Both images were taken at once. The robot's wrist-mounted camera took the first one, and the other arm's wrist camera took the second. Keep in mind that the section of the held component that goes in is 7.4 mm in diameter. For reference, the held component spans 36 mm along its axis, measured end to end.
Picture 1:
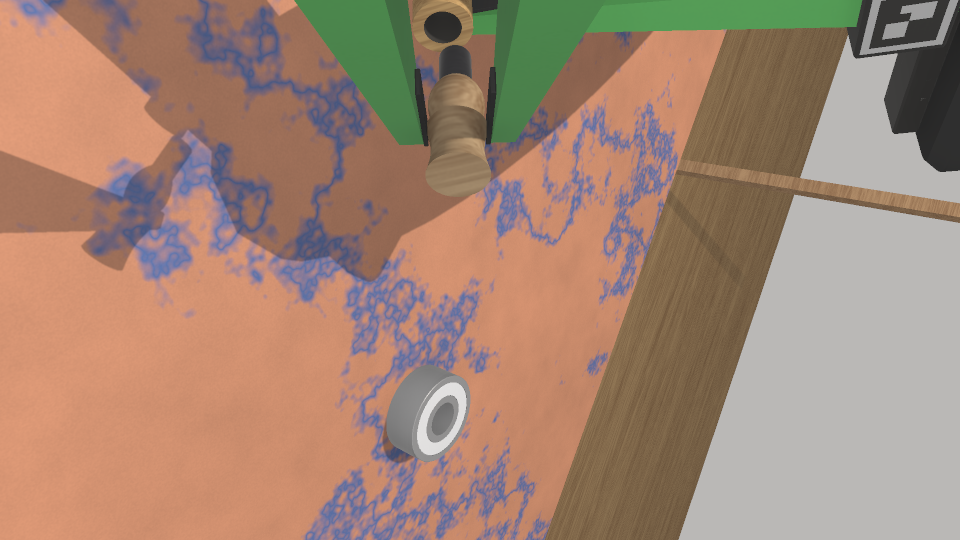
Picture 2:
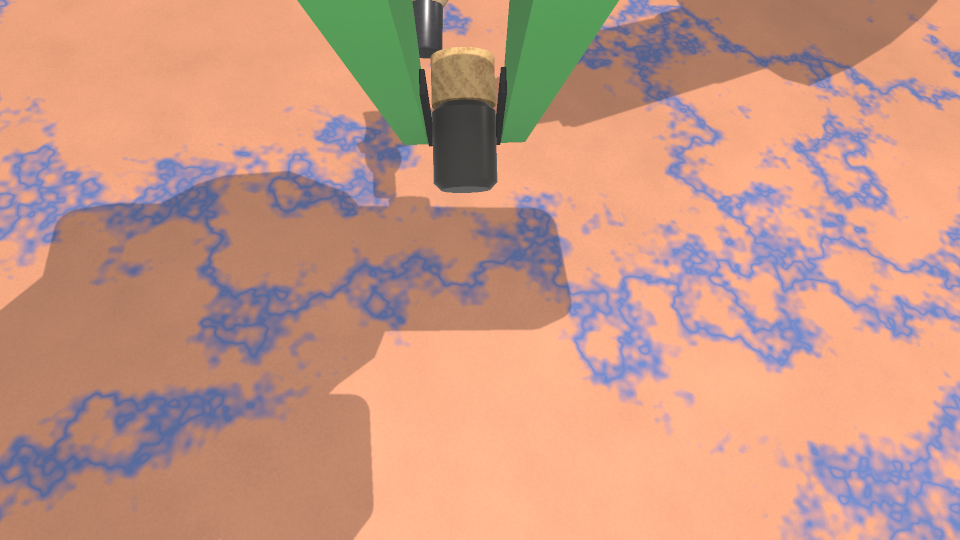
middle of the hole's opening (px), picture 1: (442, 27)
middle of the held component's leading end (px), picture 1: (455, 57)
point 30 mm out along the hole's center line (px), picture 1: (444, 127)
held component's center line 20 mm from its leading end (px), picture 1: (456, 118)
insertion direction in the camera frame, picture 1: [-0.04, -0.85, 0.53]
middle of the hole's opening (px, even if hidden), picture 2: (462, 57)
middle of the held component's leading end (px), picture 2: (424, 53)
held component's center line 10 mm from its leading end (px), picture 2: (425, 5)
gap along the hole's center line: 1 mm
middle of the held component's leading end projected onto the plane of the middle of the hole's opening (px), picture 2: (425, 58)
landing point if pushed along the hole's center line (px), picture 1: (455, 54)
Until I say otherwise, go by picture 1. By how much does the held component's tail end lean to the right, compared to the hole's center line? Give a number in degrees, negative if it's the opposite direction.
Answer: 0
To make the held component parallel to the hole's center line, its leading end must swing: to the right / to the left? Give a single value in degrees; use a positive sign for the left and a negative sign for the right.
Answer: 0
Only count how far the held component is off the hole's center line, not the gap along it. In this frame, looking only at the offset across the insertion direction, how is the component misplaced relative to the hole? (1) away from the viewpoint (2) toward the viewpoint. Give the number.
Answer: 1
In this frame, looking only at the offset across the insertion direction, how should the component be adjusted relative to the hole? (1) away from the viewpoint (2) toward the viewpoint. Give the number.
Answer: 2
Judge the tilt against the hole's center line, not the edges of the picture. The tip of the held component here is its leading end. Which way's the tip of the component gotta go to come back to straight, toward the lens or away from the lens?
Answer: Toward
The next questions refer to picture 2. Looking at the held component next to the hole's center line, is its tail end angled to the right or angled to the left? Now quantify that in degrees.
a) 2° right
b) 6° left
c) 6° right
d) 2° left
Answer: a
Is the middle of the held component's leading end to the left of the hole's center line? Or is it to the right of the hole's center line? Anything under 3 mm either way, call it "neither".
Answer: left
